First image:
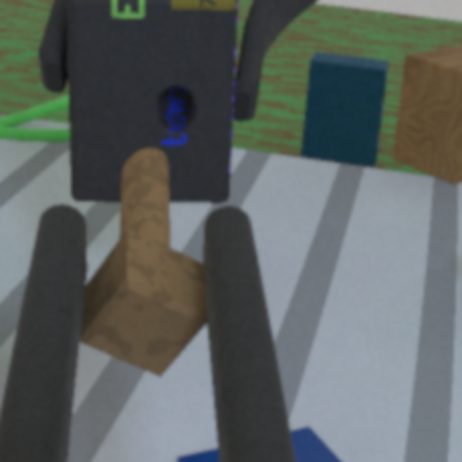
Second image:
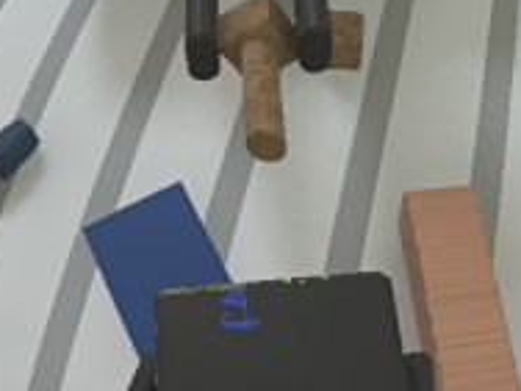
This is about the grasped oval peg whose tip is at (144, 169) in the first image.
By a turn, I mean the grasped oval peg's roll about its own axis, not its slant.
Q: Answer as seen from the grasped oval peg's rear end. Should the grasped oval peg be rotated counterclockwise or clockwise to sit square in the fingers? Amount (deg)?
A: counterclockwise, 30.6°
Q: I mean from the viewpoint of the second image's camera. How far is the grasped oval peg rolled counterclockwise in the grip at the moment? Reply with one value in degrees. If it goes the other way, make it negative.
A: +30.6
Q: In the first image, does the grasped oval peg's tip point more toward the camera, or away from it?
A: away
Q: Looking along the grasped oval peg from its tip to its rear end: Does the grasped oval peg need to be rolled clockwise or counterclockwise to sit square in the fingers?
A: clockwise
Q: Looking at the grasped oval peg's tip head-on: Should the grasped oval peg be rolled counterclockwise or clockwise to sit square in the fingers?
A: clockwise
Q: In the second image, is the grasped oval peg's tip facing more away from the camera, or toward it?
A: toward
